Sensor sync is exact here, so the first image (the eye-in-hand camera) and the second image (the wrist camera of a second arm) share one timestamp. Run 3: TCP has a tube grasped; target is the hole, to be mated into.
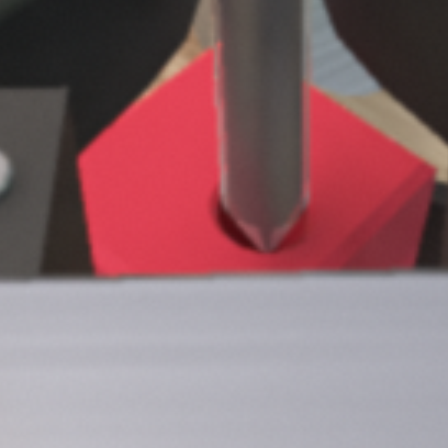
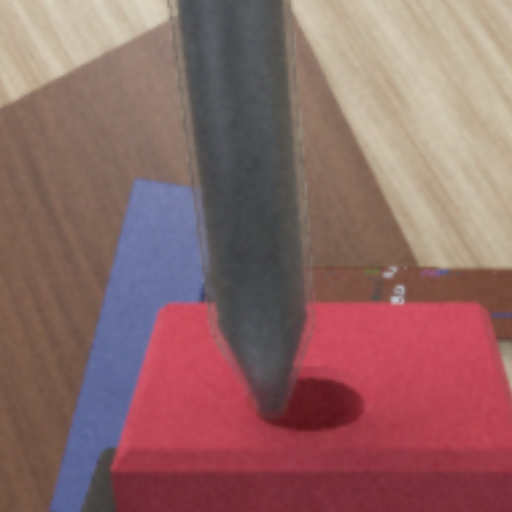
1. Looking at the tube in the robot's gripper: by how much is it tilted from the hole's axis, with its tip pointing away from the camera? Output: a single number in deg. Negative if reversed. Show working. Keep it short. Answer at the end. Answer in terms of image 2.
Tip at (271, 412)
30 mm back along its center line: (244, 140)
If it were straight, that would be at (262, 146)
The difference has a component of 7.7 px farther from the camera
At about 3.1 px/mm, that's 7.7 / 3.1 = 2.5 mm
Its tail end leans asin(2.5 / 30) = 5° that way, so its tip points closer to the camera
=> -5

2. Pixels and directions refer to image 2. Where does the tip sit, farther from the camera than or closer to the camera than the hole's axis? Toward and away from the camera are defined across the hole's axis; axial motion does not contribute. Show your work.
Image 2: tip at (271, 412), hole at (310, 396)
Image 1: tip at (266, 242), hole at (263, 207)
Let g be the gap along the axis, d the offset away from image 2's camera, and s the offset to the right in image 2
s ≈ -4.5 mm
In image 2 it looks -1.8 mm out along the axis: 0.87 g + 0.5 d + 0.01 s = -1.8
In image 1 it looks 1.0 mm across the axis (right is positive): -0.85 d + 0.53 s = 1.0
Solving: g = 0.3 mm, d = -4.0 mm
=> Closer

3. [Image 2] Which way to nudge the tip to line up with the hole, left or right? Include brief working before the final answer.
Tip at (271, 412), hole at (310, 396)
Gap along the axis ≈ 0.3 mm
Pushed straight in, it lands at (272, 415)
Its miss has a component of 38.5 px left
Scale that way ≈ 8.58 px/mm
Offset = 38.5 / 8.58 = 4.5 mm
=> Right
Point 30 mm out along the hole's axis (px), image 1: (284, 51)
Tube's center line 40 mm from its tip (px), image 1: (261, 22)
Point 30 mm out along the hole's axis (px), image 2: (307, 137)
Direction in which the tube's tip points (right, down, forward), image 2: [0.07, 0.85, 0.53]
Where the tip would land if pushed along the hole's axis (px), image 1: (266, 243)
